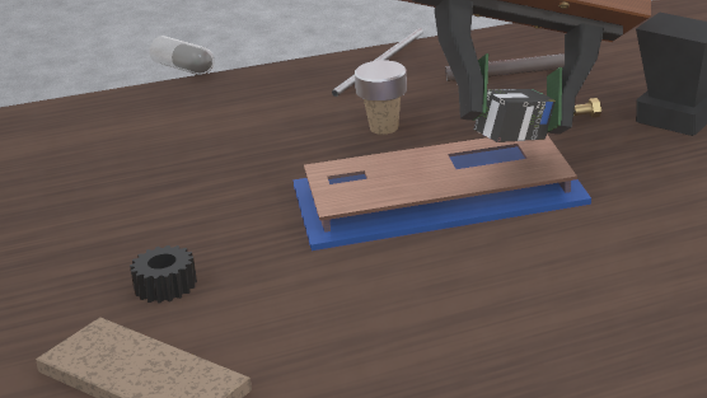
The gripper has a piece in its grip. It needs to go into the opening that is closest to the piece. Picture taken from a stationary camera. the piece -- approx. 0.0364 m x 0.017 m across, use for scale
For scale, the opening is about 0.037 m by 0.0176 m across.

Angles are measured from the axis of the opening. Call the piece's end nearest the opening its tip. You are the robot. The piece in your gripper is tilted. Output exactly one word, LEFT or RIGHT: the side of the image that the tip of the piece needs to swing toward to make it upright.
RIGHT
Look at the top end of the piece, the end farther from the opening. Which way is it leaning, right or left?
Right
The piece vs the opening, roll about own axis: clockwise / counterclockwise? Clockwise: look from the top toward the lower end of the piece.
counterclockwise
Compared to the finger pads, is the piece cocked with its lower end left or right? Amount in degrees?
0°
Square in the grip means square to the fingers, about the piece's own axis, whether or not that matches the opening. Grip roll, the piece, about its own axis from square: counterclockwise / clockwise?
counterclockwise
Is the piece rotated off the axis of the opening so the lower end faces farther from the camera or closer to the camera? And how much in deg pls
closer, 9°
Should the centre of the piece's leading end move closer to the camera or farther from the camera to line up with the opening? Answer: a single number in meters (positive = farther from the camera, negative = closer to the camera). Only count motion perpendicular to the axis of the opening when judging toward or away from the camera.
-0.0019
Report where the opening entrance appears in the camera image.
(487, 156)
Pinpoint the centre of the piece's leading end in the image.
(509, 134)
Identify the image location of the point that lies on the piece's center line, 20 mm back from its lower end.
(520, 97)
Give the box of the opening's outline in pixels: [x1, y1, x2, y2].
[447, 143, 527, 169]
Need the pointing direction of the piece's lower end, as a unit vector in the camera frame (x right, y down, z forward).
[-0.27, 0.93, 0.24]
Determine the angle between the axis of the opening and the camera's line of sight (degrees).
62°
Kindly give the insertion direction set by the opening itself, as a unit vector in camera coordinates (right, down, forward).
[0.00, 0.91, 0.42]
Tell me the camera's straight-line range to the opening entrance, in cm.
61.8 cm
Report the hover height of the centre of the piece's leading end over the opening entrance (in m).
0.0107 m
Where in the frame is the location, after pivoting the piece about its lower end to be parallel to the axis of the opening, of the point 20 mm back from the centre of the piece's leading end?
(509, 98)
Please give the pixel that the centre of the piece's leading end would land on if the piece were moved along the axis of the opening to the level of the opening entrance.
(510, 153)
